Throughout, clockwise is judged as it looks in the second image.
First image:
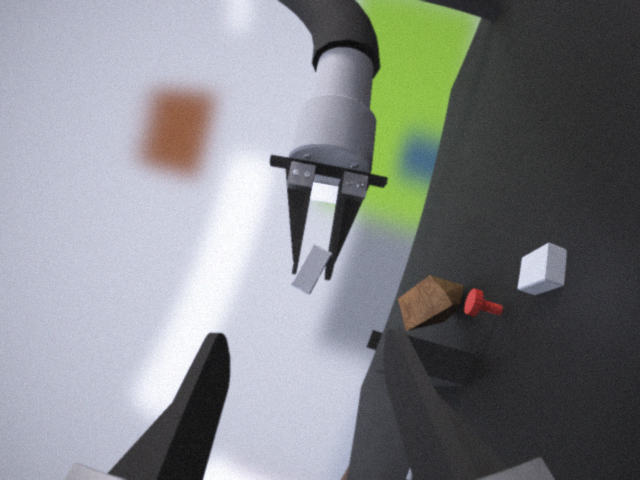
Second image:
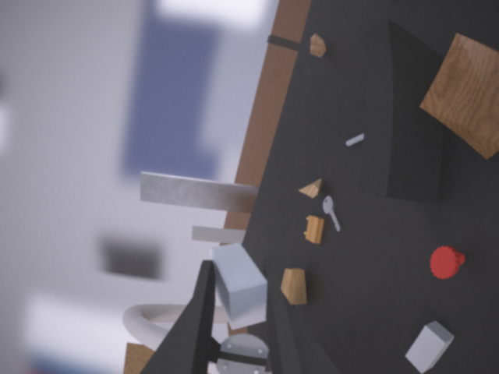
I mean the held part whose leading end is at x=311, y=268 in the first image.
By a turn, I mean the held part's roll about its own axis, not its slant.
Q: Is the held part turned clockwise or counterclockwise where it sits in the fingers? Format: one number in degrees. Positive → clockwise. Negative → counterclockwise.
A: -19
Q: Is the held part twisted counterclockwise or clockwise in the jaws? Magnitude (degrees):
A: Counterclockwise, 19°
